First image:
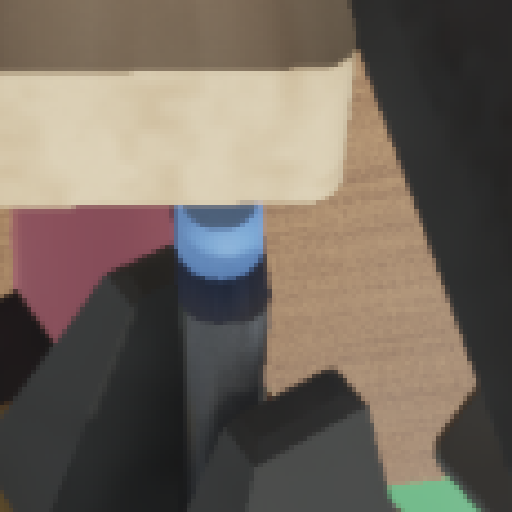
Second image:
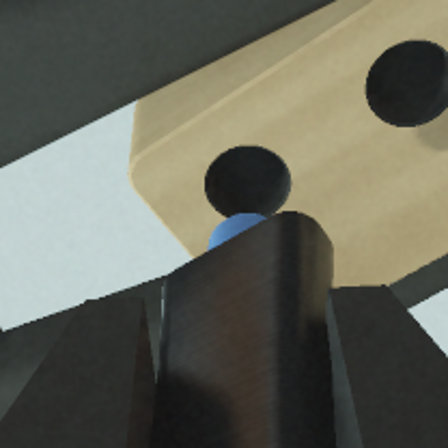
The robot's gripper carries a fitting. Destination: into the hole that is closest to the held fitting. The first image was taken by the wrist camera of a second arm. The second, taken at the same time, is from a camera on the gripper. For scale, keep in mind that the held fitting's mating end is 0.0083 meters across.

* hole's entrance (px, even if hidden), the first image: (215, 104)
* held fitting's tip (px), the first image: (219, 201)
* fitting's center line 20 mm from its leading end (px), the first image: (220, 342)
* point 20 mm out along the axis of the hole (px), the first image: (208, 250)
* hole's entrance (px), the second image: (247, 184)
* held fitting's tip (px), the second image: (248, 241)
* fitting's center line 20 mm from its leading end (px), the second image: (243, 363)
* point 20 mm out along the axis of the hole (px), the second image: (255, 285)
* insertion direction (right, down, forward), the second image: [-0.04, -0.64, 0.77]
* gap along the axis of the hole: 12.9 mm
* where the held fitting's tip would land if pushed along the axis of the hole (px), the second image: (243, 179)
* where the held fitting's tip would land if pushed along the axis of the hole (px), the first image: (223, 104)
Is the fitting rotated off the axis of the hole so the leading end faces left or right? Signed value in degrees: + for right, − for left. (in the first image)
-2
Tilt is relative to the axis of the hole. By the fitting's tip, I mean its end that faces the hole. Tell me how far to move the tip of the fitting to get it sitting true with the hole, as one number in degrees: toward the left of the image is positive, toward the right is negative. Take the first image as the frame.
-2°
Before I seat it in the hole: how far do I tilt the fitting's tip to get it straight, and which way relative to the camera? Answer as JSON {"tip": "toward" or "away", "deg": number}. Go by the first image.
{"tip": "toward", "deg": 3}
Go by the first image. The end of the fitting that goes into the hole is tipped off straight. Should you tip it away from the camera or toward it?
toward
